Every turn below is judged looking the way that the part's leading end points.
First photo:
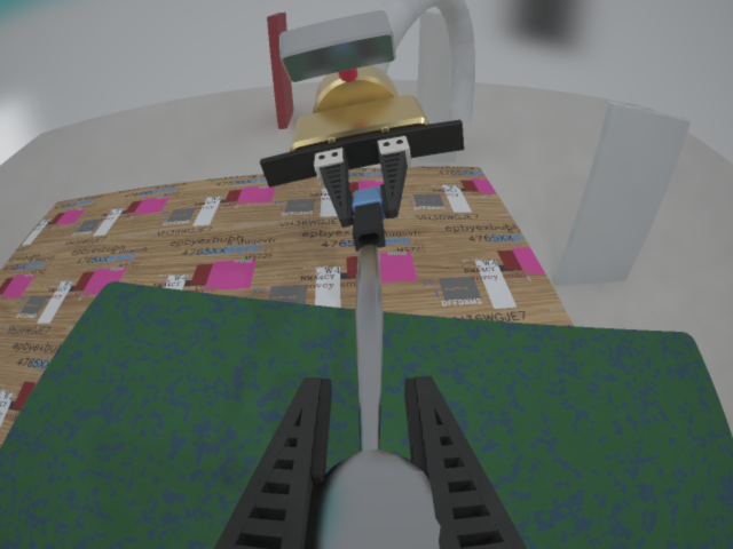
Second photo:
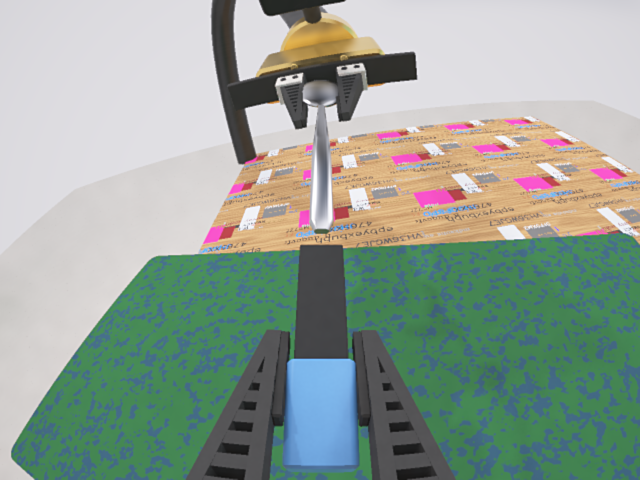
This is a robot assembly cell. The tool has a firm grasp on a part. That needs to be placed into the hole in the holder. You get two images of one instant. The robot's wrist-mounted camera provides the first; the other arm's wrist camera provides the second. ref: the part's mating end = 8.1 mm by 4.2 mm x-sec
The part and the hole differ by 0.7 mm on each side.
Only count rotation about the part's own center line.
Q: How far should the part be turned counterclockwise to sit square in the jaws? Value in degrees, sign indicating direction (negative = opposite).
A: -11
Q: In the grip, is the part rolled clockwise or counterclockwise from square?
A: Counterclockwise
